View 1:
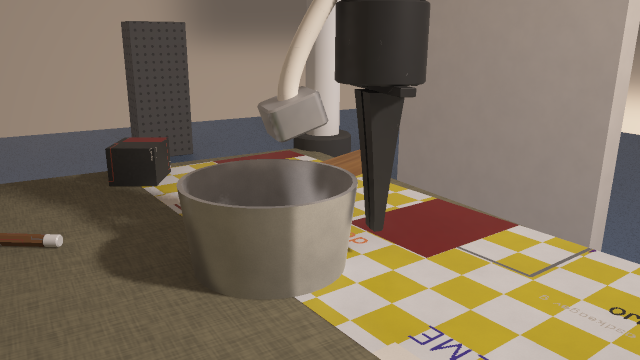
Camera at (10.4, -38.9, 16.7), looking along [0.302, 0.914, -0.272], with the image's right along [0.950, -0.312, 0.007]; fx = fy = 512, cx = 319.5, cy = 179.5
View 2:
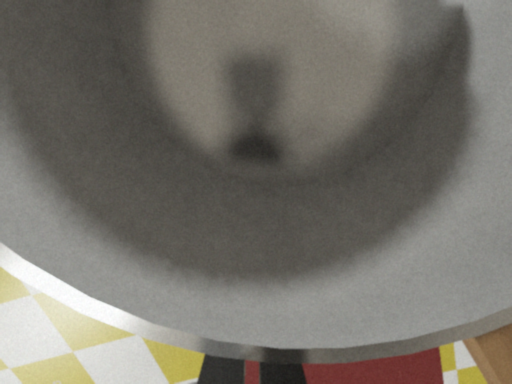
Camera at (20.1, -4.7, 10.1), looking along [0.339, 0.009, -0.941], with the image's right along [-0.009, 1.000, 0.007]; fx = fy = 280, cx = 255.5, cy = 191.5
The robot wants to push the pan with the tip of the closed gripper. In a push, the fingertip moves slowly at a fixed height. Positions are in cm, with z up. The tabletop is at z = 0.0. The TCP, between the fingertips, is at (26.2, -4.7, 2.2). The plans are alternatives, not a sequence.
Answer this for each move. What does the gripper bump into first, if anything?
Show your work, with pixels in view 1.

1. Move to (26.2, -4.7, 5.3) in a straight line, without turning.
Path of the gripper's tip: (374, 228) to (375, 190)
Height above the table: 2.2 cm to 5.3 cm
Nothing is in the way.
Answer: Nothing

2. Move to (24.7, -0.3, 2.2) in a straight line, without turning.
Path of the gripper's tip: (374, 228) to (336, 212)
Height above the table: 2.2 cm to 2.2 cm
After 3.4 cm, a finger hits the pan at (335, 167).
Answer: The pan

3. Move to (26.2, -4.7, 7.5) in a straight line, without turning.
Path of the gripper's tip: (374, 228) to (376, 161)
Height above the table: 2.2 cm to 7.5 cm
Nothing is in the way.
Answer: Nothing
